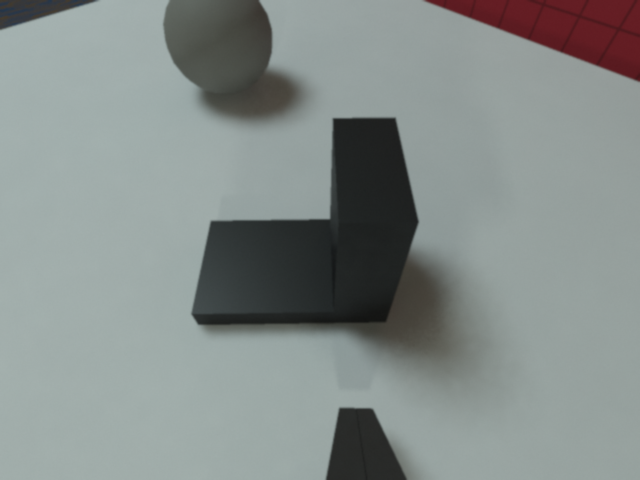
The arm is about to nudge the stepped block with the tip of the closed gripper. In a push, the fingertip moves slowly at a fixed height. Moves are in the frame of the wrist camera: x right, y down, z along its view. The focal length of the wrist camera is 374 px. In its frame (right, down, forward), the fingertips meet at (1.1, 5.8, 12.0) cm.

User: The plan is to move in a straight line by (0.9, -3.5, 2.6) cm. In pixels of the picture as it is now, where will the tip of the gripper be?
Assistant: (371, 297)

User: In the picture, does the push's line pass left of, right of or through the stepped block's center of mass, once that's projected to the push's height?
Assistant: Right of it

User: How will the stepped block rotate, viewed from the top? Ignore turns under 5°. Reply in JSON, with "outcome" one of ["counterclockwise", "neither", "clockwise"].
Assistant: {"outcome": "counterclockwise"}
